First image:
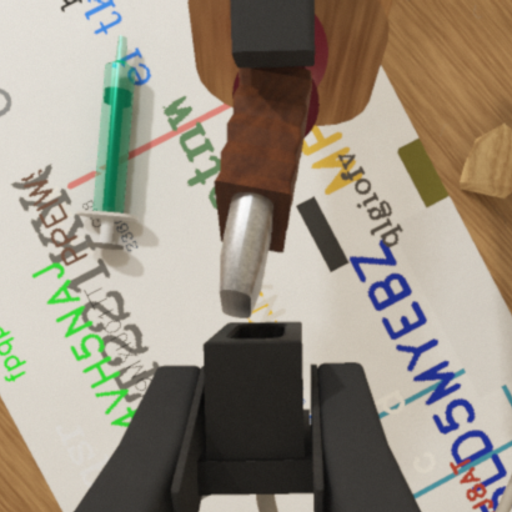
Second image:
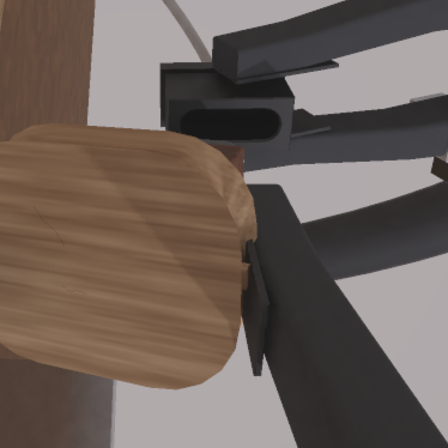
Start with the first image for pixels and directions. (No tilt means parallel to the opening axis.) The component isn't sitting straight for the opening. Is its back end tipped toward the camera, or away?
Away
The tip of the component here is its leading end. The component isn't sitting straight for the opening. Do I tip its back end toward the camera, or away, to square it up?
Toward
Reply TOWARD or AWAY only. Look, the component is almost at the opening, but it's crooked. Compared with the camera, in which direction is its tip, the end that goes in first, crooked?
TOWARD
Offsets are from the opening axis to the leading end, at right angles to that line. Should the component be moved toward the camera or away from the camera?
toward the camera
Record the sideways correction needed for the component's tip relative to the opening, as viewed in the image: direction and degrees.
Right, 12°
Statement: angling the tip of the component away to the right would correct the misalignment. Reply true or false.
true
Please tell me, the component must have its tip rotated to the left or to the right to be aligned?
To the right.
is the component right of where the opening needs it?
no
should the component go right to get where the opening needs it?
yes
